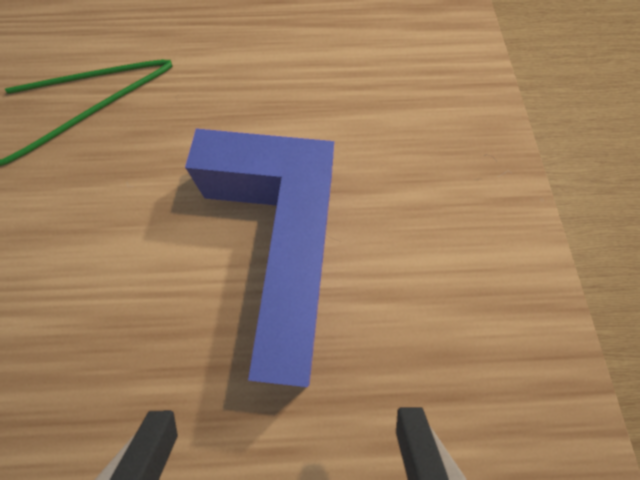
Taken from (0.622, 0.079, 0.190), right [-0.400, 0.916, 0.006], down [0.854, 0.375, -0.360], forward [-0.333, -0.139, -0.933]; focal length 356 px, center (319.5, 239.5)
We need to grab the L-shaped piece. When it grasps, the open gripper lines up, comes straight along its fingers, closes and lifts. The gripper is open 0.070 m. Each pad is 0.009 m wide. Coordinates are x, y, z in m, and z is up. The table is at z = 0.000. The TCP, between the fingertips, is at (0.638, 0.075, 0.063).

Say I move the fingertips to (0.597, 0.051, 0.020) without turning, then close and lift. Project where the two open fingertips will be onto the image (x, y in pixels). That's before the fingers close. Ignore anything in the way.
(212, 302) and (358, 301)

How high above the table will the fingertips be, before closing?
0.020 m

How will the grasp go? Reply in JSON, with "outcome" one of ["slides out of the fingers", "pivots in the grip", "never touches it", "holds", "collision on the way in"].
{"outcome": "holds"}

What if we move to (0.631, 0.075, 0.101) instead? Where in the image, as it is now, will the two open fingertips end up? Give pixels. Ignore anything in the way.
(132, 411) and (439, 407)

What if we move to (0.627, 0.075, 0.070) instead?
(188, 390) and (413, 387)

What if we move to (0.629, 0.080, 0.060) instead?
(206, 401) and (417, 398)

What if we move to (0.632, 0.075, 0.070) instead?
(178, 406) and (407, 403)

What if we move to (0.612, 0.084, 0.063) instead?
(241, 356) and (447, 354)
